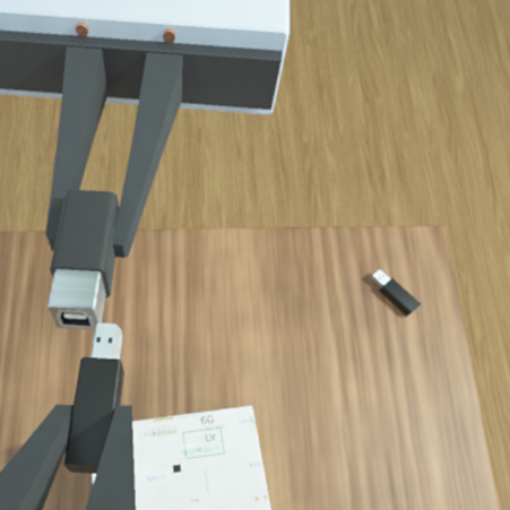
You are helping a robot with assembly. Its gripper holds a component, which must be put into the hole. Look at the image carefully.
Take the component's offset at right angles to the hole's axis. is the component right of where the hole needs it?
yes
